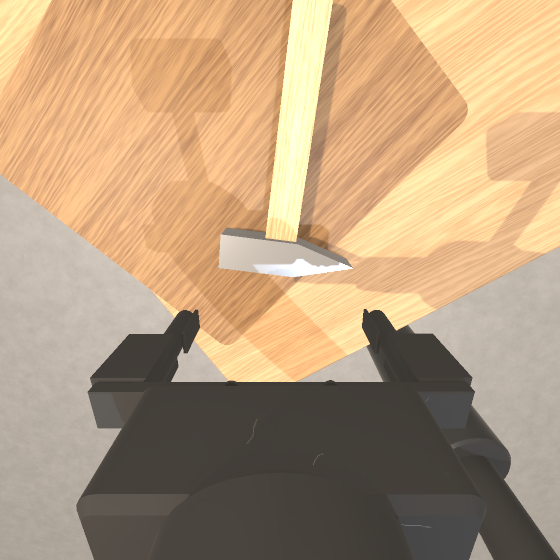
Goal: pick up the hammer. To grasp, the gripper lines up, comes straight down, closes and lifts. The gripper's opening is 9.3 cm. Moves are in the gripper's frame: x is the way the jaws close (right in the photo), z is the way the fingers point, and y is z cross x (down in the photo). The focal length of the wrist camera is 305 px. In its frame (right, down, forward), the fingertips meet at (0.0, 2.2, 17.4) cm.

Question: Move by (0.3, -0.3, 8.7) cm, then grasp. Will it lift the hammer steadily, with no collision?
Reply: No.

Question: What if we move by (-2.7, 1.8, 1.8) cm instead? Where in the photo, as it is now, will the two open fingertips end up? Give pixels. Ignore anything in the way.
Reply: (166, 330) and (310, 329)

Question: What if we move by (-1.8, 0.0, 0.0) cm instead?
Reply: (167, 318) and (330, 318)
